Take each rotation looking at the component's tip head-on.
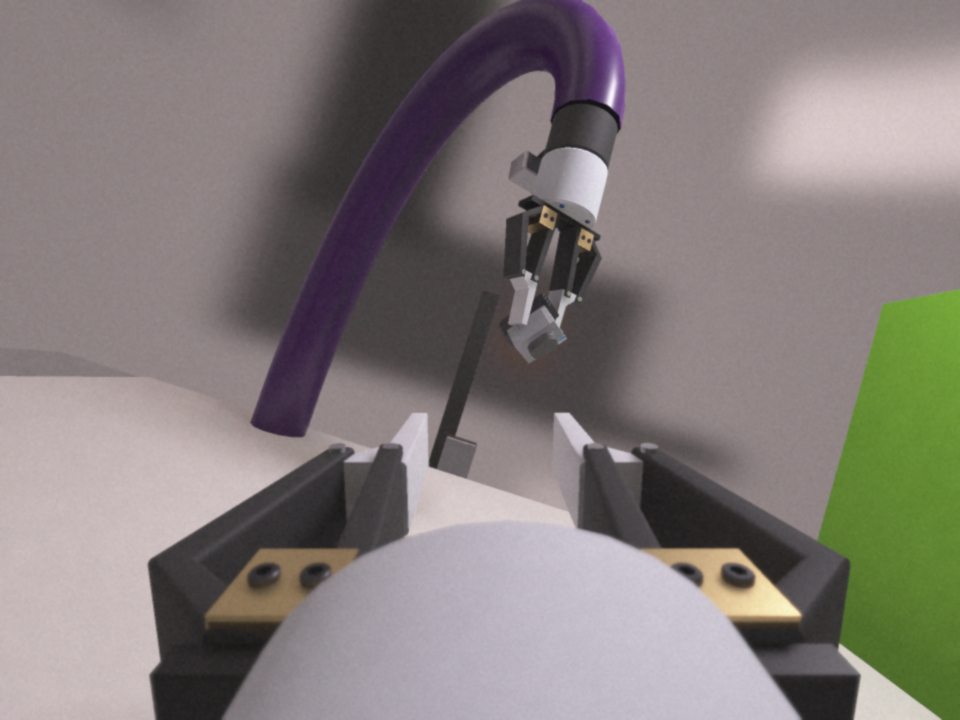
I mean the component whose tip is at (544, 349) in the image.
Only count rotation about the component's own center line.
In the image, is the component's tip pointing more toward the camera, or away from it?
toward
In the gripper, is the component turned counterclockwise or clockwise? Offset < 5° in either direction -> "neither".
clockwise
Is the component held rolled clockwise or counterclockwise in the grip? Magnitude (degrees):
clockwise, 24°
